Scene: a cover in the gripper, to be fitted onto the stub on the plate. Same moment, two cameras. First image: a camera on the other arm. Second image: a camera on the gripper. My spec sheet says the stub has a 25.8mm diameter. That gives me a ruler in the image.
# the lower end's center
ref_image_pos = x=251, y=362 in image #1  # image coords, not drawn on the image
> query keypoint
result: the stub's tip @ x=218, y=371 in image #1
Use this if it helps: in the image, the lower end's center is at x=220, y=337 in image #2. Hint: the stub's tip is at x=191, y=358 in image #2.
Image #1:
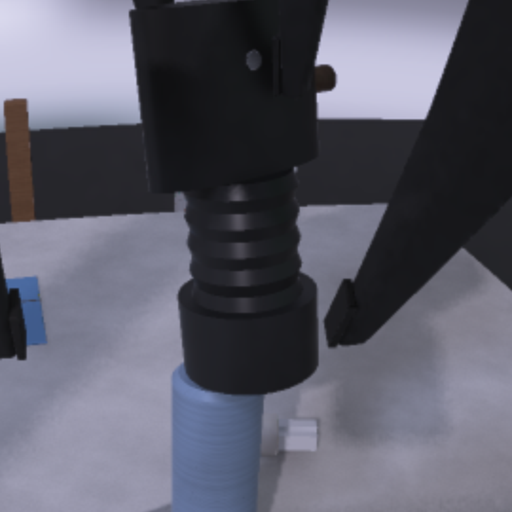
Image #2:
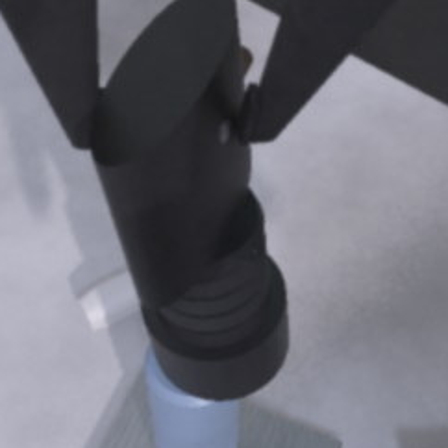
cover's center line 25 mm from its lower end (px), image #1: x=246, y=276
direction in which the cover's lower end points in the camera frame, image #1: [0.10, 0.88, 0.47]
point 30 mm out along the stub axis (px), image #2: x=187, y=294
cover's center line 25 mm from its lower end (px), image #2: x=210, y=286
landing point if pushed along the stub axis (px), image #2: x=220, y=344
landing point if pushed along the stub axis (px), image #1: x=251, y=373
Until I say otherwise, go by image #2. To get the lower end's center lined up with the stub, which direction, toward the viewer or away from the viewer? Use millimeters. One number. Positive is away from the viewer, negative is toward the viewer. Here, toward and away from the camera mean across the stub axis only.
-4.0
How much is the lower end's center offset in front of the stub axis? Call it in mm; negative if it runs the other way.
-4.0
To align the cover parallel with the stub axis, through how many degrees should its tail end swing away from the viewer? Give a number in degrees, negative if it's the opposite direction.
1
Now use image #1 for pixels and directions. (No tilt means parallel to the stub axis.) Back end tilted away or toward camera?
away
